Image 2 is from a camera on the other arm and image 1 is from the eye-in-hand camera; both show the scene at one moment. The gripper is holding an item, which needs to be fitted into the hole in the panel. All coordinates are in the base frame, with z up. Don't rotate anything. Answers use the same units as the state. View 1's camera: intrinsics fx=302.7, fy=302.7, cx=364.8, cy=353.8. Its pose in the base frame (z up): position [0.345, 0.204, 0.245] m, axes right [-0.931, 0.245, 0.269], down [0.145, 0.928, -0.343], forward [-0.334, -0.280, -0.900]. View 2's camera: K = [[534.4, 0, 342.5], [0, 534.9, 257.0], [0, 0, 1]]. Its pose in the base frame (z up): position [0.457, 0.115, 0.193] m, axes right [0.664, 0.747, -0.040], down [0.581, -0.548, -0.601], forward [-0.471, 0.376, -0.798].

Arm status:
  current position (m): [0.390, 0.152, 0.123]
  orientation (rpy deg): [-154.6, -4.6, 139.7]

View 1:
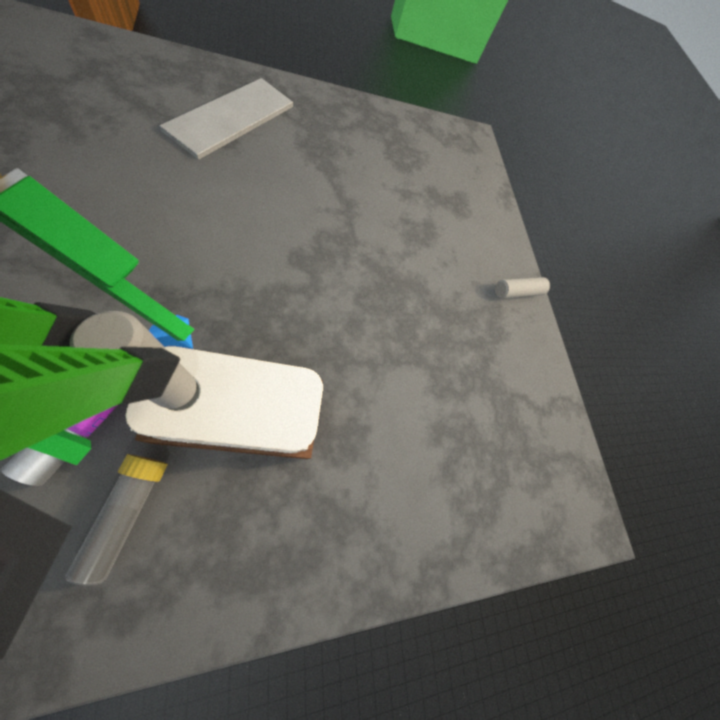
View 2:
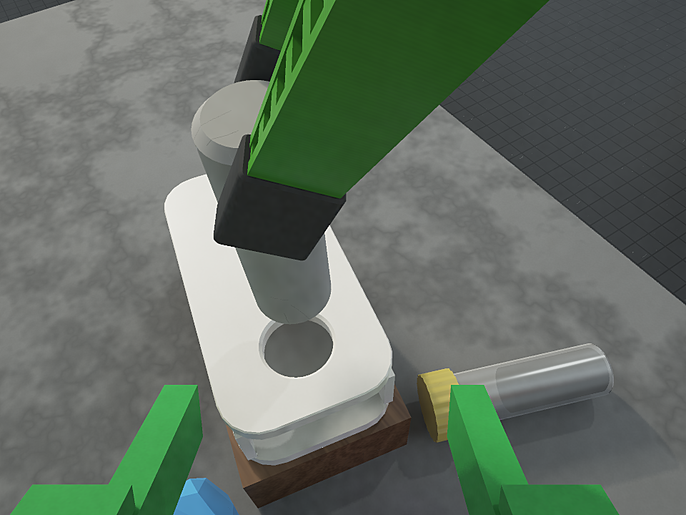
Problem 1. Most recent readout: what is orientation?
[-154.6, -4.6, 139.7]
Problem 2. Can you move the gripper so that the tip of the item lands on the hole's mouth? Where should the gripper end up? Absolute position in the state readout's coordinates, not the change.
[0.393, 0.148, 0.104]
